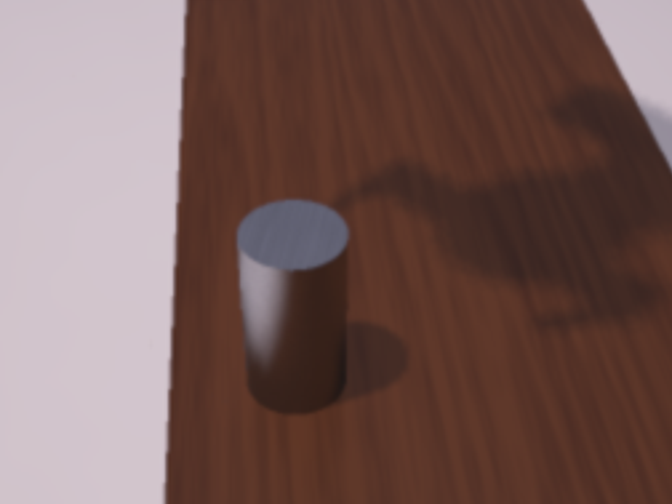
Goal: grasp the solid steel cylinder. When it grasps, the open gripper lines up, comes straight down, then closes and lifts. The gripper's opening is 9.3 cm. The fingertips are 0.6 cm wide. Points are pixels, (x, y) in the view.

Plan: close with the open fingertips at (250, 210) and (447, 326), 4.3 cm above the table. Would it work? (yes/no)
no
